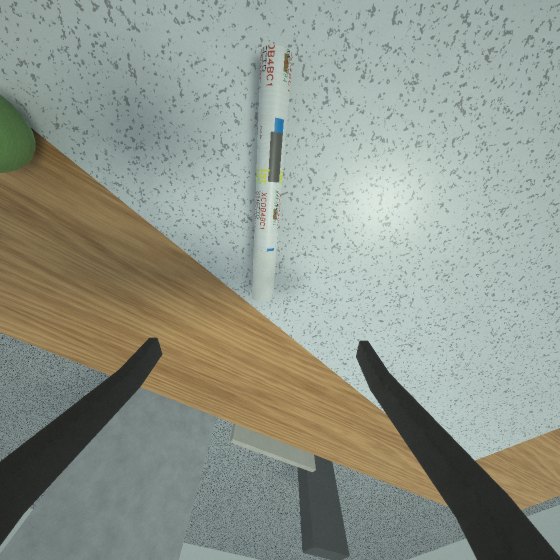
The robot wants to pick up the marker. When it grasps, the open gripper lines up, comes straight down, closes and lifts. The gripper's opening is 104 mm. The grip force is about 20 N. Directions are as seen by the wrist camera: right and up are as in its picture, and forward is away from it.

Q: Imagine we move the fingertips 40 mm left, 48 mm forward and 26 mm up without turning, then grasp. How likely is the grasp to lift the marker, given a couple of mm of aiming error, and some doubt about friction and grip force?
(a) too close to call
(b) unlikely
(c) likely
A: a
